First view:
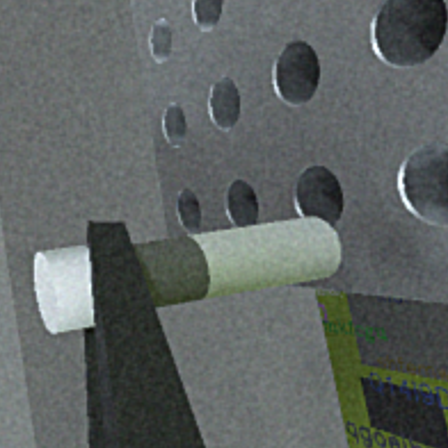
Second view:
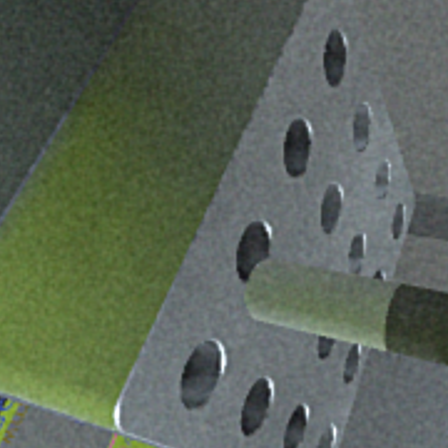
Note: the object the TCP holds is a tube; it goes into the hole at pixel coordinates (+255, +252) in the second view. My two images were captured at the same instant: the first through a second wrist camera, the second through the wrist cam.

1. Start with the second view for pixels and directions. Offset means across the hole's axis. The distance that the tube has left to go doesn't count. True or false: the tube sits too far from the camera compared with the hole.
False

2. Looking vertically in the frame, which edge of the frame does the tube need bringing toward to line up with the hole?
The top edge
